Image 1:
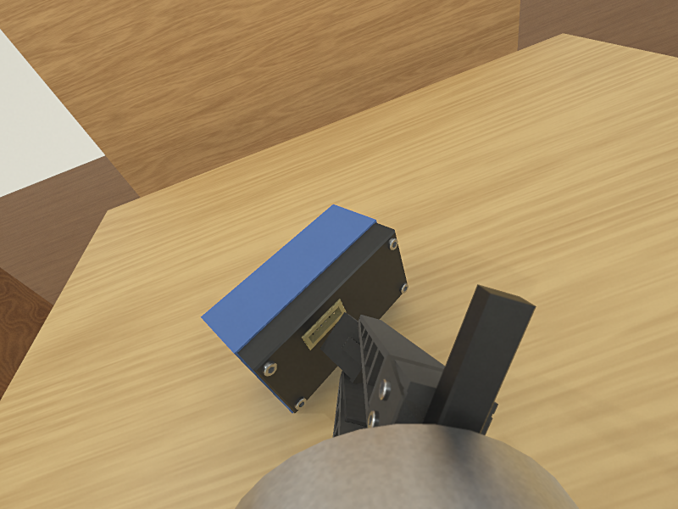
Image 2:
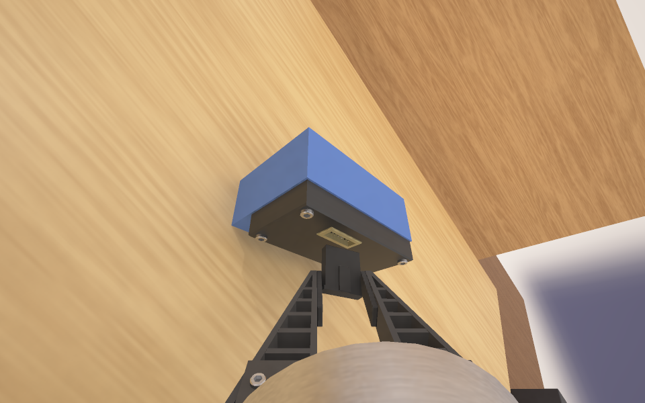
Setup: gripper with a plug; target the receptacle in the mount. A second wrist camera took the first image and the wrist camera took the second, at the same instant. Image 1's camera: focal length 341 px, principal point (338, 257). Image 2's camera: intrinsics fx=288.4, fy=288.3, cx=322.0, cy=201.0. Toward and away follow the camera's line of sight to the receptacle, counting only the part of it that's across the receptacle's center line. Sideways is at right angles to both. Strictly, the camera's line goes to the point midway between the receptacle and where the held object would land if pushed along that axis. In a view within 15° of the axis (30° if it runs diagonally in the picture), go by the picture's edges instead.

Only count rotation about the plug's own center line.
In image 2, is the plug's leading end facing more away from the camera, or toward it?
away
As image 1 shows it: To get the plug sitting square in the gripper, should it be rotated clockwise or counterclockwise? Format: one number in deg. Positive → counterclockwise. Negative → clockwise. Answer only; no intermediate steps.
23
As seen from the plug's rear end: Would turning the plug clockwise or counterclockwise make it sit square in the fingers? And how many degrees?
counterclockwise, 23 deg
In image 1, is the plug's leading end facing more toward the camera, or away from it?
away
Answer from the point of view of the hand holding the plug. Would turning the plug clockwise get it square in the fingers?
no
